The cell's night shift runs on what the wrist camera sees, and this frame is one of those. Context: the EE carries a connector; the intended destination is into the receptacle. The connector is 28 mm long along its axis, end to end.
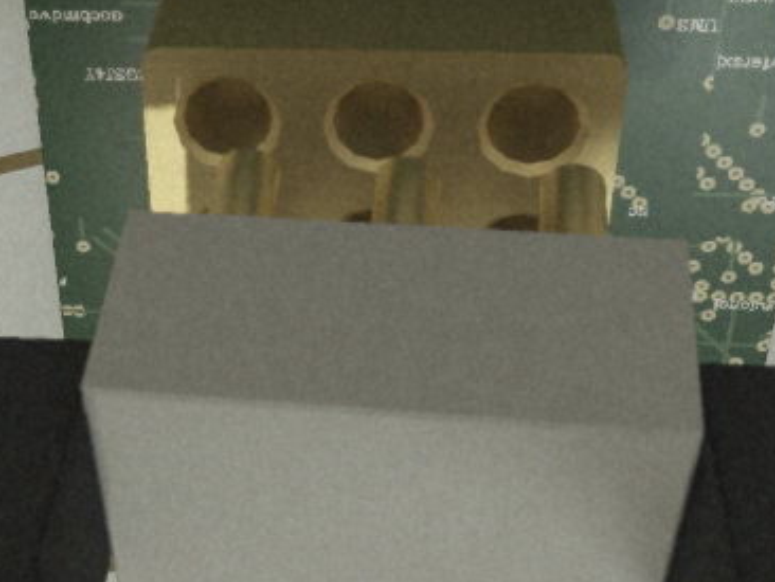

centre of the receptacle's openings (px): [376, 190]
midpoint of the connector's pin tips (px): [406, 237]
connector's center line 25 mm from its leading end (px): [382, 495]
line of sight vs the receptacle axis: 32.6°
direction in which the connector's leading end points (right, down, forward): [0.16, -0.72, 0.67]
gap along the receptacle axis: 6.8 mm

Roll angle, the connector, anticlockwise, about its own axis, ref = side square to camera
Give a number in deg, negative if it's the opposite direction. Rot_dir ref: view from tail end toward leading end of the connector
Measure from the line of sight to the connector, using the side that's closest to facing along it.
2.2

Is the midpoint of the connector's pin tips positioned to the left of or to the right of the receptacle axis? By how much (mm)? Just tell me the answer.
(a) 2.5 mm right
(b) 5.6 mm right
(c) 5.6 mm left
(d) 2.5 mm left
a

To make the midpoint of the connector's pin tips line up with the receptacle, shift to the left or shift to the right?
left

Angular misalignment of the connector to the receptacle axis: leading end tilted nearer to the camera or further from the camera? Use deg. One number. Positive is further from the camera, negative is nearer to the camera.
-9.4
